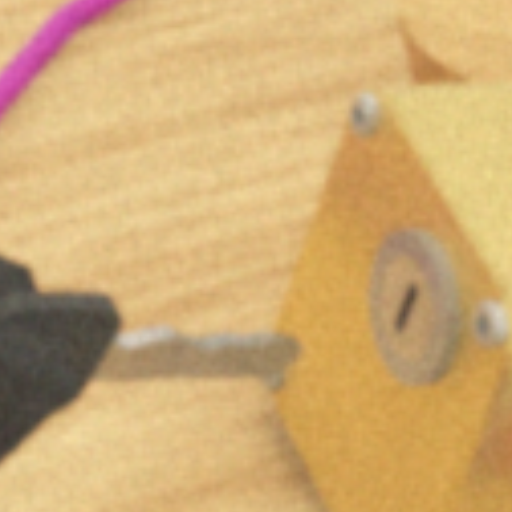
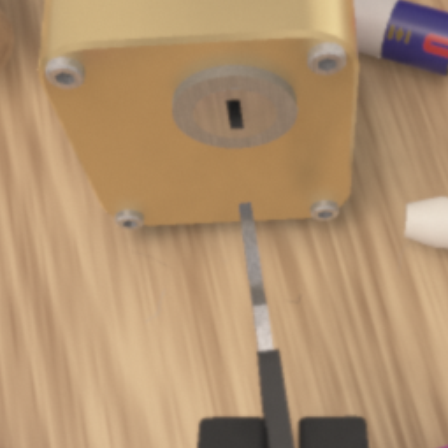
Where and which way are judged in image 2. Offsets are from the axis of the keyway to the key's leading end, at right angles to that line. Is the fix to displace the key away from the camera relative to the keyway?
No

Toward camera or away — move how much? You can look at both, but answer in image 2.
5 mm toward the camera.

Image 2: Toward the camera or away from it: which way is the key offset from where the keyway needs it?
Away

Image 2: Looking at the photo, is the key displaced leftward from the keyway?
No

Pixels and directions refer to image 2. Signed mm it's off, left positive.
-1 mm

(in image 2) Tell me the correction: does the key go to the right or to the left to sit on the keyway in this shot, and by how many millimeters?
To the left, 1 millimeter

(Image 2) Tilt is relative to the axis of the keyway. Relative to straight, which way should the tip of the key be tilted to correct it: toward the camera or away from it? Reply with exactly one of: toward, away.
toward

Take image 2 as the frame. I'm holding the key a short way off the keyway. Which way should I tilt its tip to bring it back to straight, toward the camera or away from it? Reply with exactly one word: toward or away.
toward

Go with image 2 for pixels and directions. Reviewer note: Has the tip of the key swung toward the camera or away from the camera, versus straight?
The tip has swung 13° away from the camera.

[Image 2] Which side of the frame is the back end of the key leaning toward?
Right
